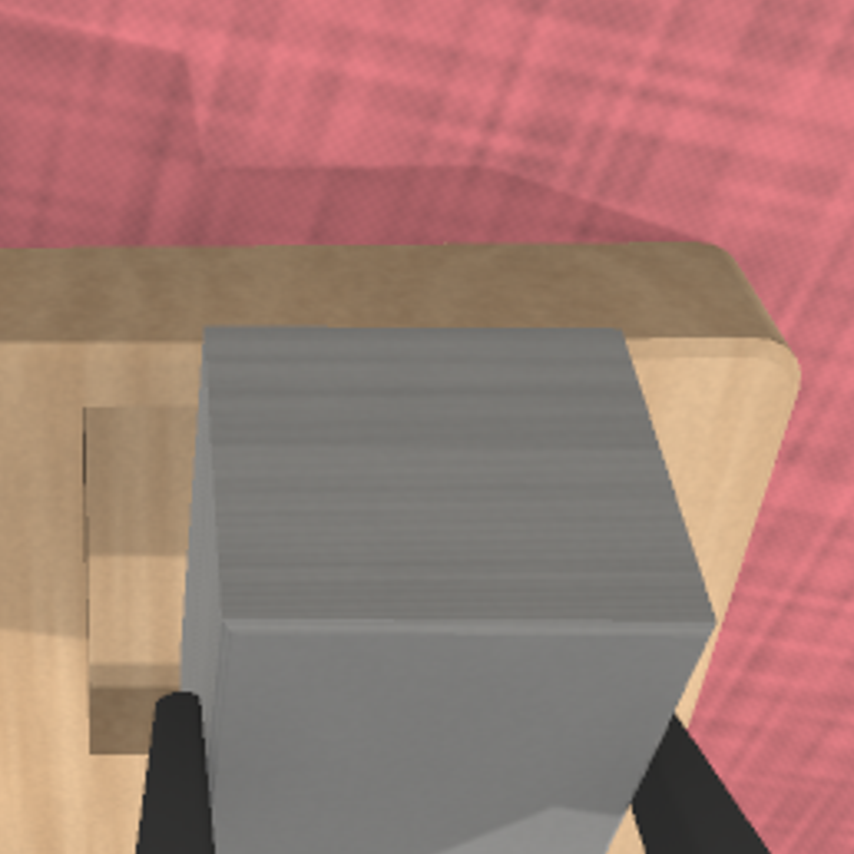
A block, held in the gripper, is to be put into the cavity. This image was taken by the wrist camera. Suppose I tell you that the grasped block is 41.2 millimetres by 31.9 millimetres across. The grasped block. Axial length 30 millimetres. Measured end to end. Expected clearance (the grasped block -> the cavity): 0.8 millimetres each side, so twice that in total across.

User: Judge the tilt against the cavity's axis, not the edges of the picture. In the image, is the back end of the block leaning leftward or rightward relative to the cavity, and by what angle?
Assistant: Leftward, 2°
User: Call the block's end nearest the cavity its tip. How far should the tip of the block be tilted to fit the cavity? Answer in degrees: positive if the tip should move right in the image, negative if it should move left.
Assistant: -2°
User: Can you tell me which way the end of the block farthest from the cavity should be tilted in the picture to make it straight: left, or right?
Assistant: Right
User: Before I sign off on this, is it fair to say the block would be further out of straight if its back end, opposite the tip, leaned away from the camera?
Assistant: Yes
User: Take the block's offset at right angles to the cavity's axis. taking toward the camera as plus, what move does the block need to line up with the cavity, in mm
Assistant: -11.1 mm
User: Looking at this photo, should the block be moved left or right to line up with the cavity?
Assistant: It should be moved left.
